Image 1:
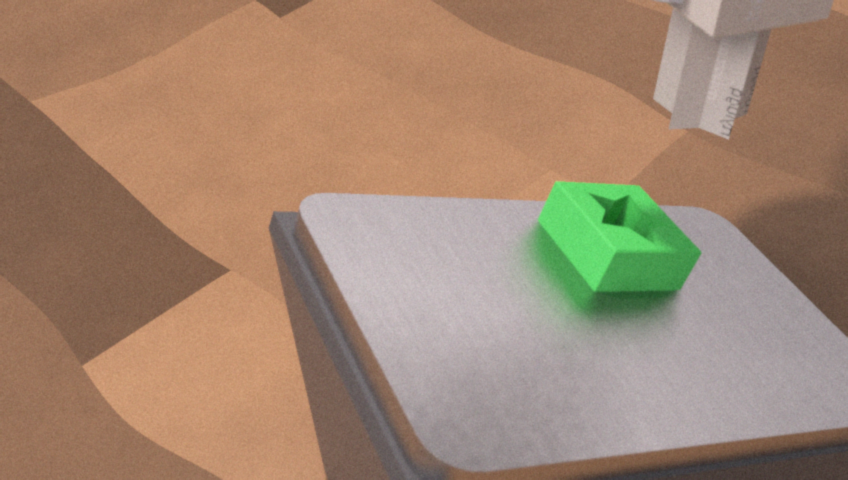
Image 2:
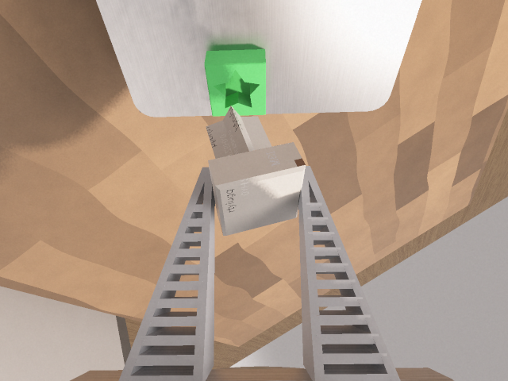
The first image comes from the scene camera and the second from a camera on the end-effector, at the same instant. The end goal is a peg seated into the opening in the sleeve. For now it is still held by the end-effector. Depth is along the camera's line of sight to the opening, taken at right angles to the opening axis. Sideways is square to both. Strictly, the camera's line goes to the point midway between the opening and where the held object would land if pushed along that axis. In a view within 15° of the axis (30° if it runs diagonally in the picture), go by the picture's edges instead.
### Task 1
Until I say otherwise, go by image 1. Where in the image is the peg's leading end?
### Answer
[699, 113]
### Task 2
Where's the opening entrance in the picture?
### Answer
[628, 215]
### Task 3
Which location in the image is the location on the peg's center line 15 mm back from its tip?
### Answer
[716, 46]
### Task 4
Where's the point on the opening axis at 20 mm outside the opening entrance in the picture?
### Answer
[668, 137]
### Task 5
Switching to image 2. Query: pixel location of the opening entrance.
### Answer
[237, 91]
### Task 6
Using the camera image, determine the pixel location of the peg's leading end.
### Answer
[232, 128]
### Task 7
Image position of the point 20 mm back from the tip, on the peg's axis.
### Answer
[247, 167]
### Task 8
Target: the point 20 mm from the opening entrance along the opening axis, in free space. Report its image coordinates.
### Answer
[235, 122]
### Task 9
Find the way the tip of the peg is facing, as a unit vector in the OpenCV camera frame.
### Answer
[-0.28, -0.75, 0.60]
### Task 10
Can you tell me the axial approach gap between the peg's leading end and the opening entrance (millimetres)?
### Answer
28.2 mm
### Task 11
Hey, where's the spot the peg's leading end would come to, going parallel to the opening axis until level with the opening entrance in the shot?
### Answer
[235, 83]
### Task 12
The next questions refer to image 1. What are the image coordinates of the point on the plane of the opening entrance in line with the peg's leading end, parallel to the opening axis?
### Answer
[640, 226]
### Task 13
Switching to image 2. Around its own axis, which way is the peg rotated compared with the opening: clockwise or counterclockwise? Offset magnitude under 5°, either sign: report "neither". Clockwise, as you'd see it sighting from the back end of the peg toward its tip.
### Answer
neither
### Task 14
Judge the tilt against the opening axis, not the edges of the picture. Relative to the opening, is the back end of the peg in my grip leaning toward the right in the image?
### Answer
Yes
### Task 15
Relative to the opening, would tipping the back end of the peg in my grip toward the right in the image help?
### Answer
No
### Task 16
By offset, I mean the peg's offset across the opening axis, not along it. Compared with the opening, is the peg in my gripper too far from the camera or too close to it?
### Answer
It's too close to the camera.
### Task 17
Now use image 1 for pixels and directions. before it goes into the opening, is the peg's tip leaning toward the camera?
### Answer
no
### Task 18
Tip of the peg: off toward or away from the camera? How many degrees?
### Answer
Away, 11°
